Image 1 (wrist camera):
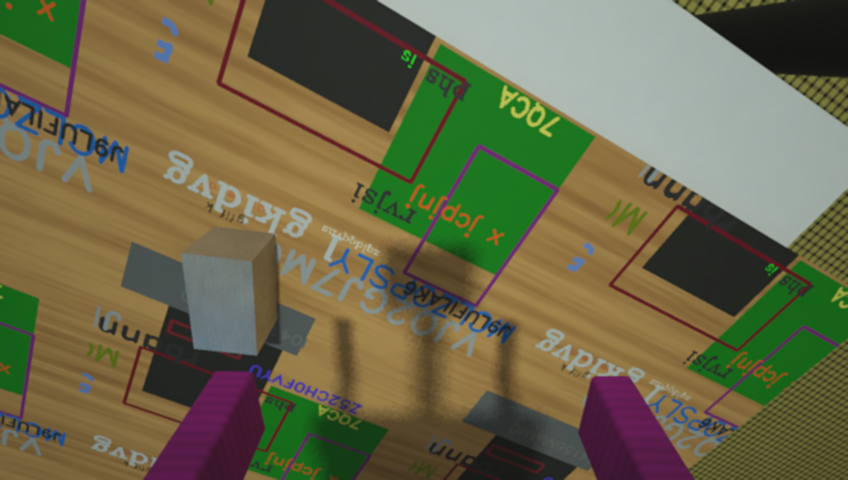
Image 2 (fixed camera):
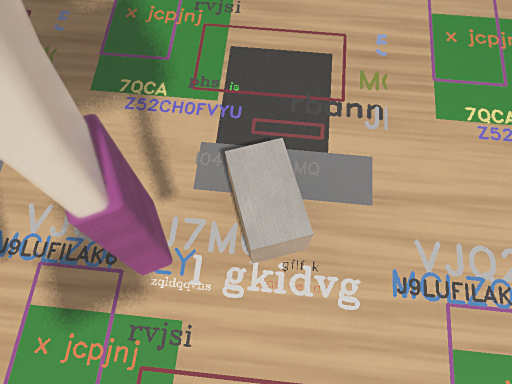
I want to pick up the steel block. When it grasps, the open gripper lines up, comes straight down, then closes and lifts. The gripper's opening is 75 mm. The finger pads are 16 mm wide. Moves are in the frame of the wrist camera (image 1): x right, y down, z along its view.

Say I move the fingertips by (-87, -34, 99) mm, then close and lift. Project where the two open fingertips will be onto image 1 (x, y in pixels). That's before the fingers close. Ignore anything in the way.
(163, 246) and (319, 248)

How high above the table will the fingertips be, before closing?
3 mm

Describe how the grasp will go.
It's held firmly, and lifts cleanly.

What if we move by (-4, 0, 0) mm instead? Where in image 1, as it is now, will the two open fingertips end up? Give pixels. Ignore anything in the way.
(243, 401) and (566, 405)
